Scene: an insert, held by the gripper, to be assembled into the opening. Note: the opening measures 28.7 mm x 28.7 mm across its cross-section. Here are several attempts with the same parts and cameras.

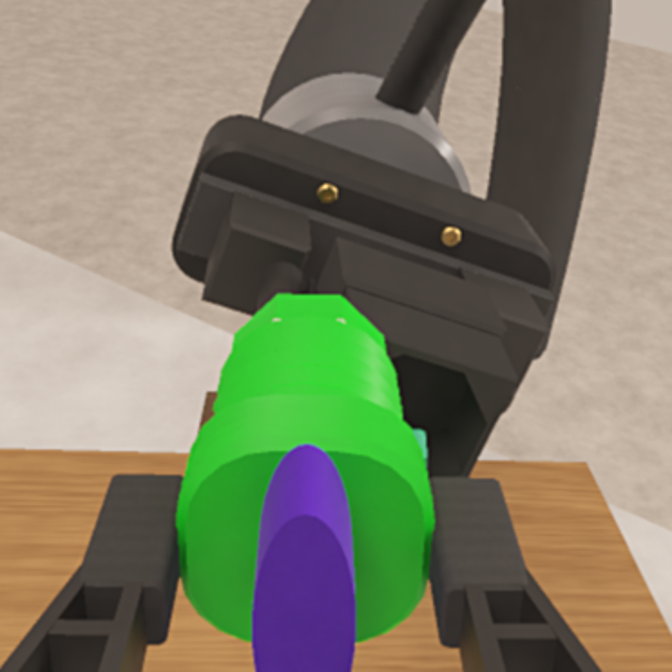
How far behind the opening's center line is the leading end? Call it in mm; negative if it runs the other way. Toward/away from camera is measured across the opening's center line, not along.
-20.3

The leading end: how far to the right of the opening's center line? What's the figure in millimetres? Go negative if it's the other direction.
-14.9

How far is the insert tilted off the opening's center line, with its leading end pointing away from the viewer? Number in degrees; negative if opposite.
1
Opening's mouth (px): [403, 428]
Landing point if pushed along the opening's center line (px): [307, 343]

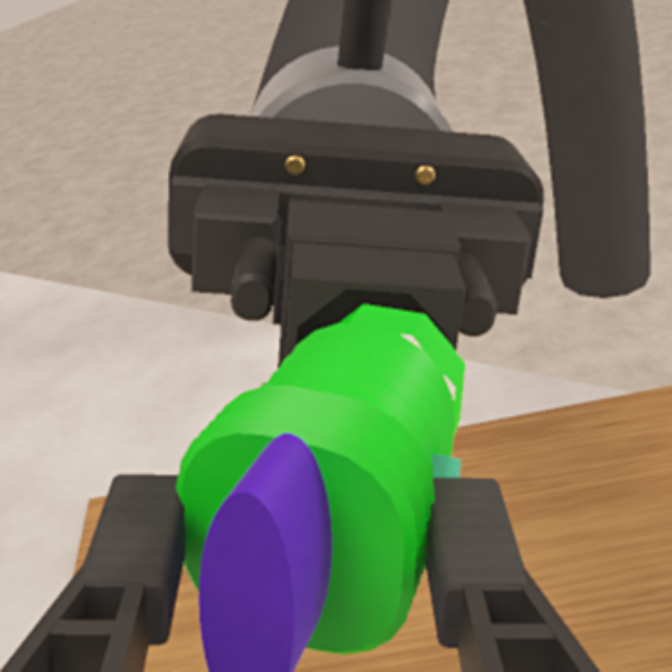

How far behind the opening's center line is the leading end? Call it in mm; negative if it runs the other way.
-6.2

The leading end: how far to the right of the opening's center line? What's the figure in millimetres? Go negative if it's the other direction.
3.4

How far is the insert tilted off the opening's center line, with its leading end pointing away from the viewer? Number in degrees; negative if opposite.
6
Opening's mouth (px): [370, 360]
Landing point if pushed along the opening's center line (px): [384, 328]

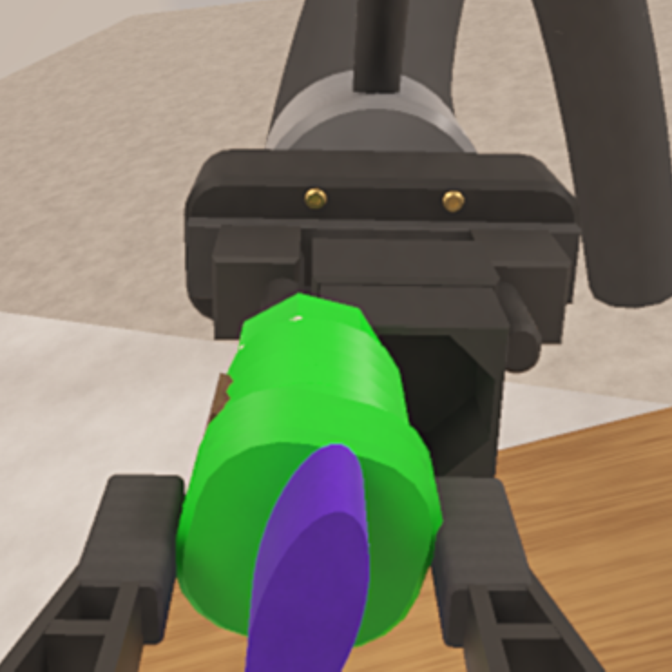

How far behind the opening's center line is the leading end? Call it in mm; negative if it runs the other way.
-11.2

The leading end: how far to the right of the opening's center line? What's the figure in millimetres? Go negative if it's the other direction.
-16.8

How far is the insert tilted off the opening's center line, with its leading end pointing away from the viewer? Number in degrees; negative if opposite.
0
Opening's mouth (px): [410, 409]
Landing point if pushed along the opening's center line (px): [309, 361]

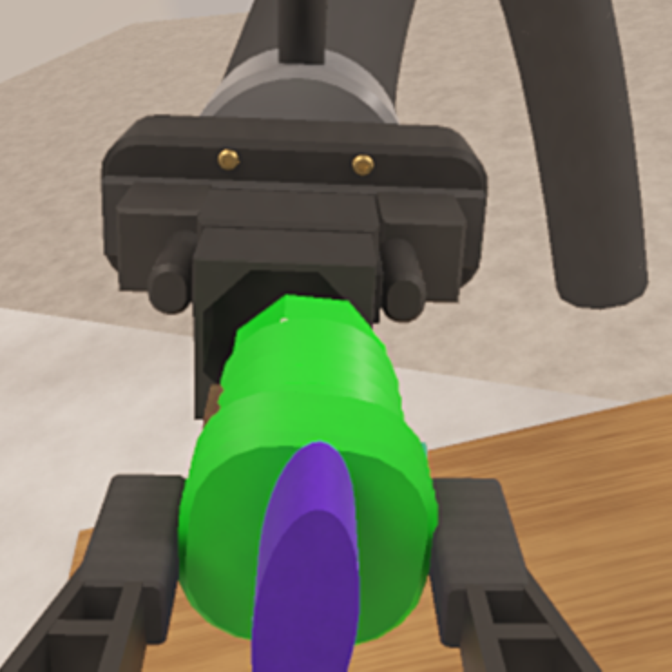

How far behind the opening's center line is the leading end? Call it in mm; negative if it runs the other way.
-1.5

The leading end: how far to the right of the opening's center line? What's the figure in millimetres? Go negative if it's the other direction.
4.8

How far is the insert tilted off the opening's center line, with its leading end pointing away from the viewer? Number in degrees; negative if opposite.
-1
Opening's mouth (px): [282, 345]
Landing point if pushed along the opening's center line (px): [309, 339]

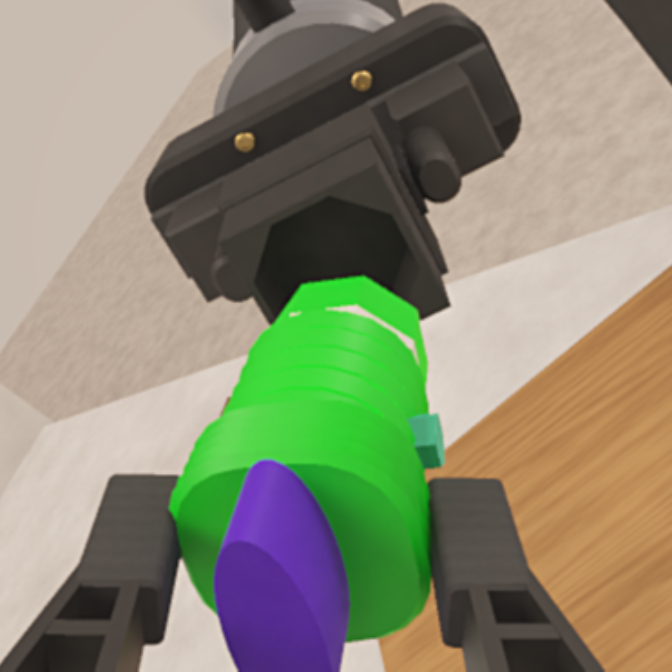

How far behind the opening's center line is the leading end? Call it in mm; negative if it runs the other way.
4.5

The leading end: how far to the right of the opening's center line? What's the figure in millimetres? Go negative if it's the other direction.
1.7

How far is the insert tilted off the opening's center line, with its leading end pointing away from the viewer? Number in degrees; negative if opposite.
-5
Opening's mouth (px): [336, 275]
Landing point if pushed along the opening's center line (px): [347, 296]

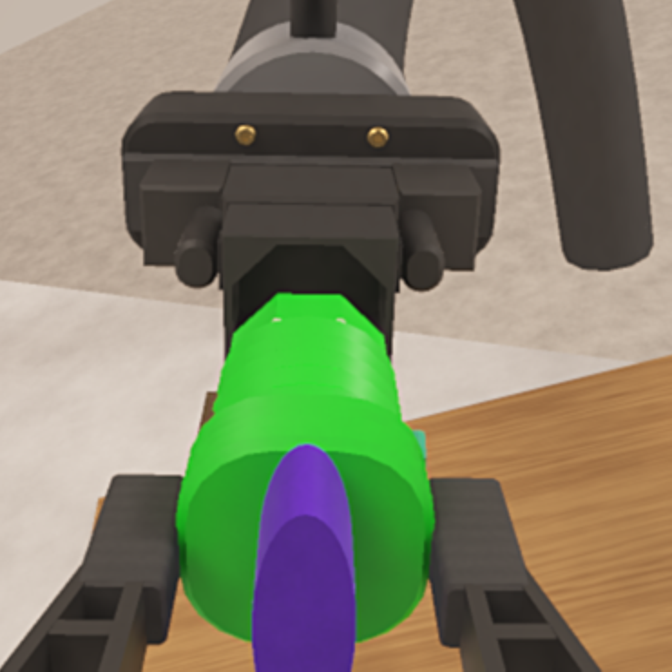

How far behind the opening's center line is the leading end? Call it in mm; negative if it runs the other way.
0.0

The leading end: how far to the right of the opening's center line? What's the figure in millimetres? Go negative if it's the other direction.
0.0

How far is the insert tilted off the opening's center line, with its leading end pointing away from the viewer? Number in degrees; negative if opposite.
0
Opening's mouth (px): [308, 316]
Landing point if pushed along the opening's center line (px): [308, 316]

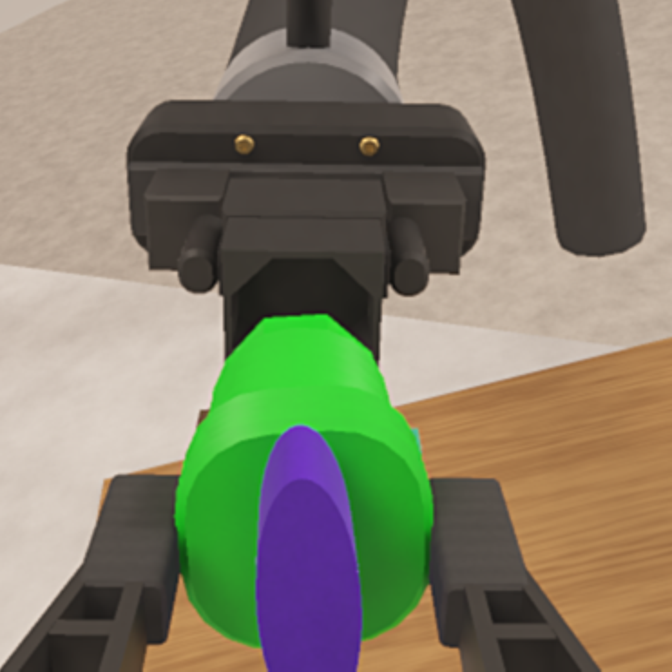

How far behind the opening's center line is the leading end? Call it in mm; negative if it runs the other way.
-3.5

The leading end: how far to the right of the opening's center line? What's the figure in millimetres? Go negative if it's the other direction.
-0.2

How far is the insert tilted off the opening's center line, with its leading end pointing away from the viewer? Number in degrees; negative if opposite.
9
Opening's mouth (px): [302, 323]
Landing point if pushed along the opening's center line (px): [302, 307]
